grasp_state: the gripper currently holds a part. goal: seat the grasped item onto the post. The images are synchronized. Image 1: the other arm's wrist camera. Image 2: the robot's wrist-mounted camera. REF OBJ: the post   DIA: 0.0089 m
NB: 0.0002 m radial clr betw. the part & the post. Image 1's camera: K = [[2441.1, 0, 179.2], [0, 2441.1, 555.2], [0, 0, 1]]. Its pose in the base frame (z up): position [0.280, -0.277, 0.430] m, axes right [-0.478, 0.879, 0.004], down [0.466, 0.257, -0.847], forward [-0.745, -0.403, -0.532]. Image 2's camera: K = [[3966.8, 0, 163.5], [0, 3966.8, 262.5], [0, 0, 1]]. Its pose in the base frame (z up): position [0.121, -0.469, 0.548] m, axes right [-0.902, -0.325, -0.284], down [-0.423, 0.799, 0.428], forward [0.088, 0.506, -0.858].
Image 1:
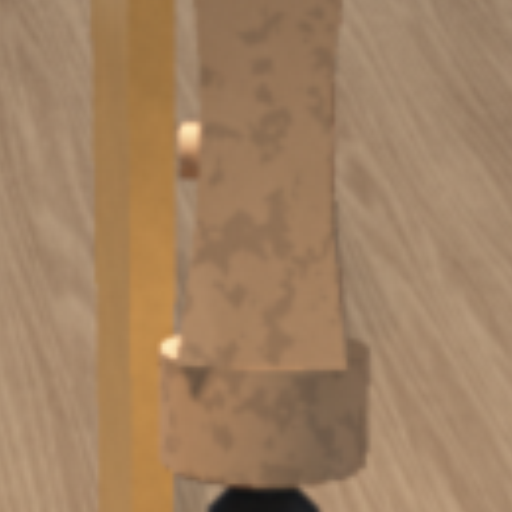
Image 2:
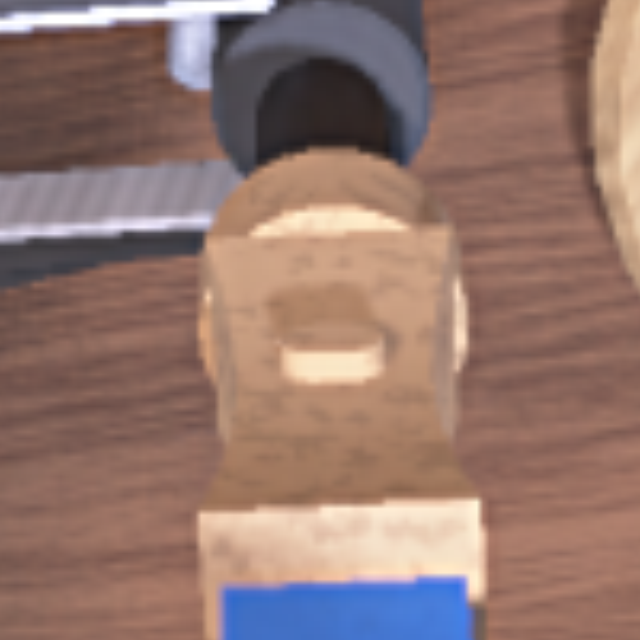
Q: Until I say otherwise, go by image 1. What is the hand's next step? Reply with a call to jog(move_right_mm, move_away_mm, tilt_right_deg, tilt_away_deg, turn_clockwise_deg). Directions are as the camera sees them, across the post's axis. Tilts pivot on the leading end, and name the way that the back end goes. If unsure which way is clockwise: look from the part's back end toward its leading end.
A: jog(0.1, -0.2, 0, 0, 0)
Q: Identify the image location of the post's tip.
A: (263, 485)
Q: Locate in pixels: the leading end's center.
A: (263, 462)
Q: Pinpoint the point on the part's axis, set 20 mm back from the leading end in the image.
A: (267, 204)
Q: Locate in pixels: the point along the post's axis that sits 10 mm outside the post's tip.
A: (265, 358)
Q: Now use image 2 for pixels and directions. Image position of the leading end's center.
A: (331, 267)
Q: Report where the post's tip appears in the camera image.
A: (327, 256)
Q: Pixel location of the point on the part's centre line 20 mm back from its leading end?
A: (336, 412)
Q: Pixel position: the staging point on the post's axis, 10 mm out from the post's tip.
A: (329, 325)
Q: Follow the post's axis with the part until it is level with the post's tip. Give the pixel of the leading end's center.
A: (330, 255)
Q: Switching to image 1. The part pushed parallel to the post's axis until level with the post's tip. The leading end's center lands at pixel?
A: (262, 484)
